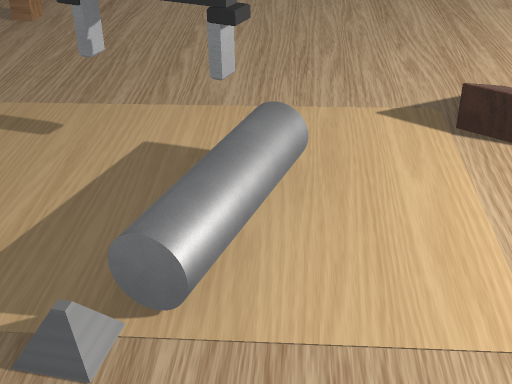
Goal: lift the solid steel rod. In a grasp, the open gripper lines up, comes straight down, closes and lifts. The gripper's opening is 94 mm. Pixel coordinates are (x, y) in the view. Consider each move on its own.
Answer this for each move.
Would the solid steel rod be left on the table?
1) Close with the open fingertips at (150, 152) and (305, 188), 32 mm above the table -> Yes.
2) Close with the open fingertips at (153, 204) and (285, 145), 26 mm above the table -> Yes.
